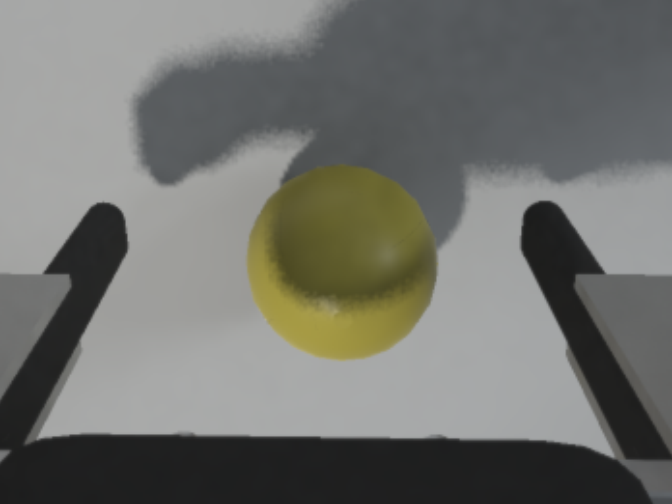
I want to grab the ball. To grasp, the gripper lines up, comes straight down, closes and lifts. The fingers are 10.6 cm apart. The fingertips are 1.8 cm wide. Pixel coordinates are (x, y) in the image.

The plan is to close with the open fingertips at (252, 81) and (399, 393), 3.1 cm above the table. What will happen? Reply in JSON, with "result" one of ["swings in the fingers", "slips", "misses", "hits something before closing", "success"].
{"result": "success"}
